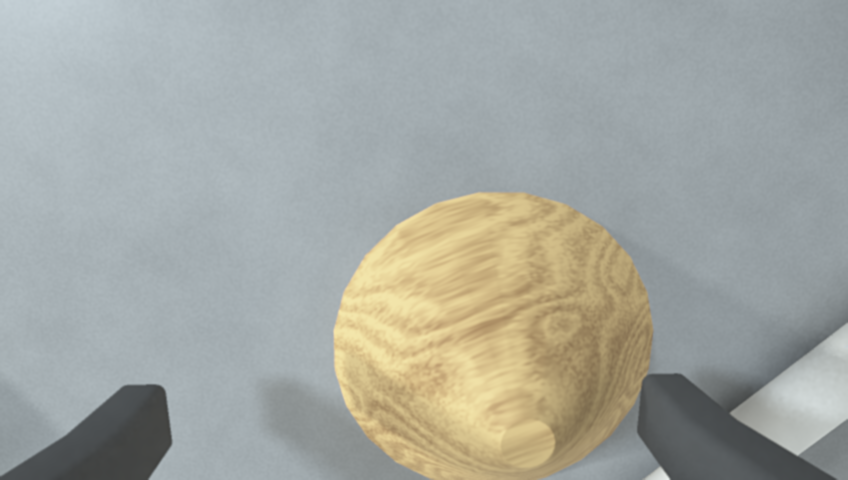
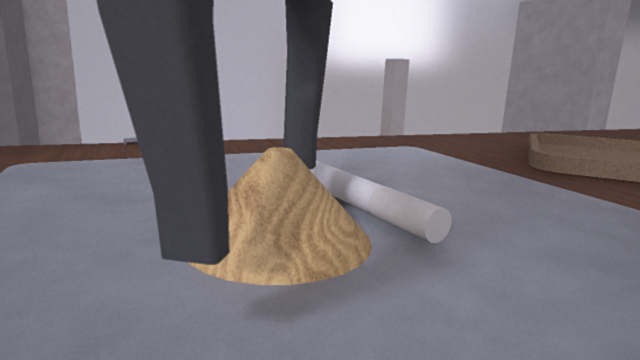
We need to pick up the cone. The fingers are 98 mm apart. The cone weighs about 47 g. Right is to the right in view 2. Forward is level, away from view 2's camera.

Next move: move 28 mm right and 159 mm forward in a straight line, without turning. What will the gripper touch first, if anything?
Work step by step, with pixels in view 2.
Path of the gripper's tip: (264, 196) to (330, 136)
Height above the table: 26 mm to 26 mm
After 55 mm, a finger hits the cone at (271, 191).
Answer: The cone
